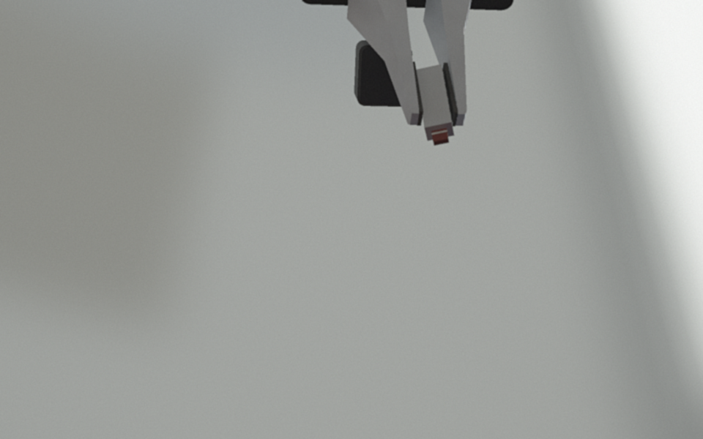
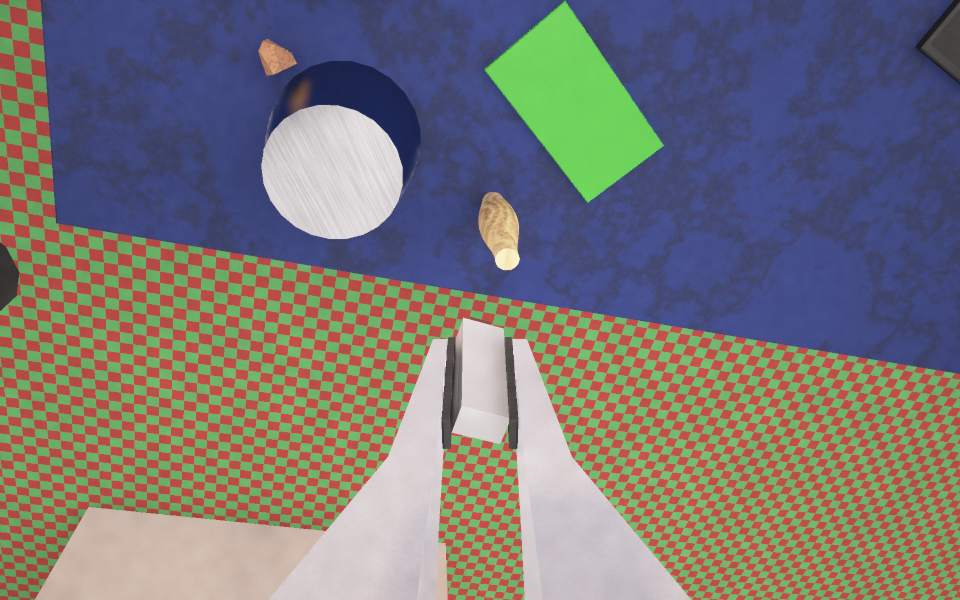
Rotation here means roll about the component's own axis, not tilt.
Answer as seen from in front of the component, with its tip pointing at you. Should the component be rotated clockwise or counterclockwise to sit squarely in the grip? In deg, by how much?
clockwise, 17.6 deg
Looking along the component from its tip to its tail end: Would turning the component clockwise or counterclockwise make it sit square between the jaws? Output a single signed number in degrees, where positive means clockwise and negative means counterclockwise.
17.6
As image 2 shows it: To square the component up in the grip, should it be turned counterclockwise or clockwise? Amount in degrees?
counterclockwise, 17.6 deg
